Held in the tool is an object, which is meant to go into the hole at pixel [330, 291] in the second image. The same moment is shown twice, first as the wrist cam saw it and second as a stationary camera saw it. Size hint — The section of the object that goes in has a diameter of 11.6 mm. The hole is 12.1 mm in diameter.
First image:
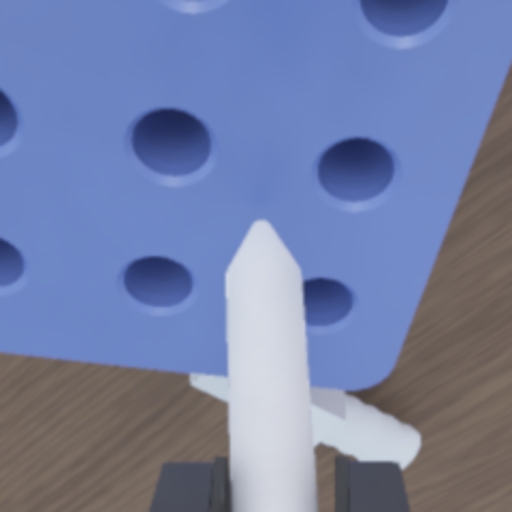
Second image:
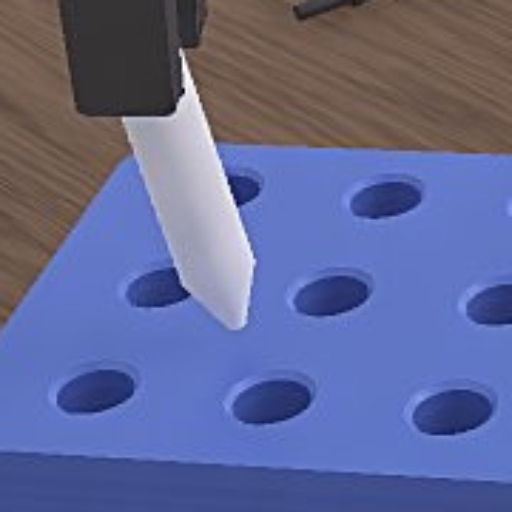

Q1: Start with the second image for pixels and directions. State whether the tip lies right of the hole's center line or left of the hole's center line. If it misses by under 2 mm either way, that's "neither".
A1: left

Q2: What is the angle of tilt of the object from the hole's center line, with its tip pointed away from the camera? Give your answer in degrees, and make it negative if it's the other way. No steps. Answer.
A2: 1

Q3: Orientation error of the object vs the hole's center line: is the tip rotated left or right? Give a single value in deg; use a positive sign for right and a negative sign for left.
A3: 7

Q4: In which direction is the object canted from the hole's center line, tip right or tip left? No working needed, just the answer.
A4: right

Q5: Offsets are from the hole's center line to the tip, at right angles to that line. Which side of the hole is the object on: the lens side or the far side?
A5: the lens side

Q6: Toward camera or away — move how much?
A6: 9.8 mm away from the camera.
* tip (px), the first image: [261, 226]
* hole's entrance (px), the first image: [171, 148]
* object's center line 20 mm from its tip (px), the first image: [266, 326]
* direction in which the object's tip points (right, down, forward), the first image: [-0.06, -0.87, 0.50]
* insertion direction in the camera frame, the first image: [-0.02, -0.81, 0.59]
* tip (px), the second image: [236, 324]
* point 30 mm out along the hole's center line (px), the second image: [300, 130]
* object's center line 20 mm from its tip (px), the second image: [199, 220]
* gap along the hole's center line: 3.5 mm
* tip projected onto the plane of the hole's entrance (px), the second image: [240, 343]
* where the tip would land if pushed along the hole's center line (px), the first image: [261, 212]

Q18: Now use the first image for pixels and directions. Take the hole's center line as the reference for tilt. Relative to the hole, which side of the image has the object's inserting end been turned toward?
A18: Left

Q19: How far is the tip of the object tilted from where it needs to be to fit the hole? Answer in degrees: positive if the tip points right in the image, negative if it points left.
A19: -3°

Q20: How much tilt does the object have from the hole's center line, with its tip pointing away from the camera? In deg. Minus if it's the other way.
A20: -6

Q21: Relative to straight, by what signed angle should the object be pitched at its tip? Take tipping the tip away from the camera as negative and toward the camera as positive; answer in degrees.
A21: -6°
